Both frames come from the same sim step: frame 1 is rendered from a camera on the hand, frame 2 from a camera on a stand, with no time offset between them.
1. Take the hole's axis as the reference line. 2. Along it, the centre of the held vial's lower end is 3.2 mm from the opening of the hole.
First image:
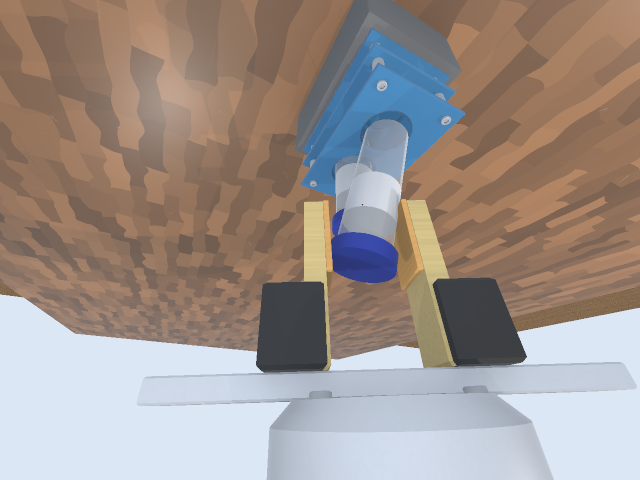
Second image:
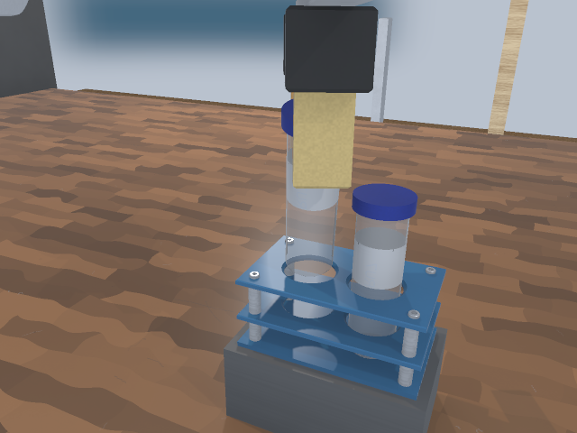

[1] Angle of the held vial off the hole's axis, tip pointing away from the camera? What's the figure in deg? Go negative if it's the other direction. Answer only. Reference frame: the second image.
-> 14
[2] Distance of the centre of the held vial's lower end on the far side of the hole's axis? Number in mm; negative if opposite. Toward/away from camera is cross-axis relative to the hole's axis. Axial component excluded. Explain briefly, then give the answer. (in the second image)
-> The second image: tip at [309, 261], hole at [310, 268]
The first image: tip at [386, 137], hole at [385, 133]
Let g be the gap along the axis, d the offset away from the second image's camera, and s the offset to the right in the second image
s ≈ -0.5 mm
In the second image it looks 2.6 mm out along the axis: 0.87 g + 0.49 d = 2.6
In the first image it looks -0.1 mm across the axis (right is positive): 0.91 d - 0.41 s = -0.1
Solving: g = 3.2 mm, d = -0.3 mm
Final answer: -0.3
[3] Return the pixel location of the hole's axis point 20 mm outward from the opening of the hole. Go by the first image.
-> [391, 164]
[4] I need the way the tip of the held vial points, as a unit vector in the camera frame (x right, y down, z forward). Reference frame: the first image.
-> [0.26, -0.81, 0.53]
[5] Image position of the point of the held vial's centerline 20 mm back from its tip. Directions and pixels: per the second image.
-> [310, 222]
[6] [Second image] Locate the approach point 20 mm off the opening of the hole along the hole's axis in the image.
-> [311, 223]
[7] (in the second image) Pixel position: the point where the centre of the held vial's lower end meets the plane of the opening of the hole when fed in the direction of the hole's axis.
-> [308, 268]
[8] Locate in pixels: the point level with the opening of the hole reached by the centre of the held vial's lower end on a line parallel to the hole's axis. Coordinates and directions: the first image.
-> [385, 132]
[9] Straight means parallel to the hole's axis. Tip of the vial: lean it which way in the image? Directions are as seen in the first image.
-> Left
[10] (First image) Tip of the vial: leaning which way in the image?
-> Right
